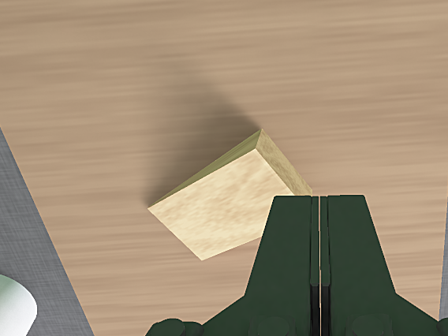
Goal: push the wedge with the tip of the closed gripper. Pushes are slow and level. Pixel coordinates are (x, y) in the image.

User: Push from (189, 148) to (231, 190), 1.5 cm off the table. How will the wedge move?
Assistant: It slides along with almost no turn.
